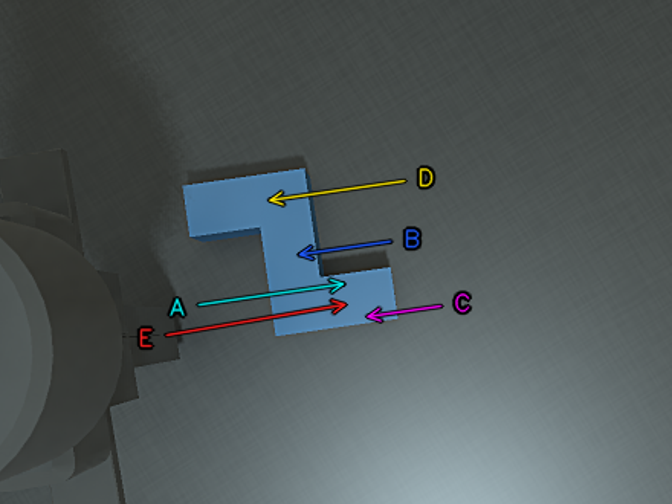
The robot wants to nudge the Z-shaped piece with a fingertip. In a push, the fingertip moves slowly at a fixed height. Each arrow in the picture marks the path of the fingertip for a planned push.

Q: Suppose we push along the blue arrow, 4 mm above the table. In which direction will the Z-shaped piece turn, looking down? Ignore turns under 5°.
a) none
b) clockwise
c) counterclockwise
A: a
